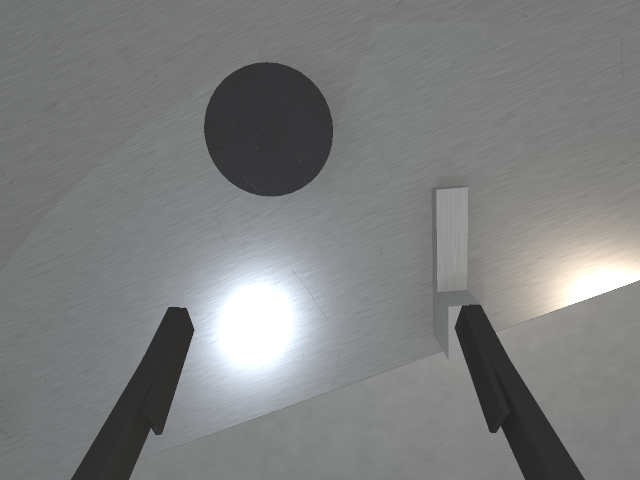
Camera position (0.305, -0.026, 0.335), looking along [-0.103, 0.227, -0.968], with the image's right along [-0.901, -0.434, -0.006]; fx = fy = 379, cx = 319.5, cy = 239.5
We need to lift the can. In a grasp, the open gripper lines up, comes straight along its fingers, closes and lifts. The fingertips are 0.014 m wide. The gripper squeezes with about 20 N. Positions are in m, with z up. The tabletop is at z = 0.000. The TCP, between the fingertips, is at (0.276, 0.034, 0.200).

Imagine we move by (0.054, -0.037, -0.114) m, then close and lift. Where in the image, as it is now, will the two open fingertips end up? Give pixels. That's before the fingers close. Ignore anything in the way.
(193, 158) and (354, 156)

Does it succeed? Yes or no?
Yes

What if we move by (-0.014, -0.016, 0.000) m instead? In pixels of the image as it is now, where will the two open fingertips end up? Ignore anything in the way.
(240, 297) and (511, 295)

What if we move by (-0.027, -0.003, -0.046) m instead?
(272, 295) and (476, 293)
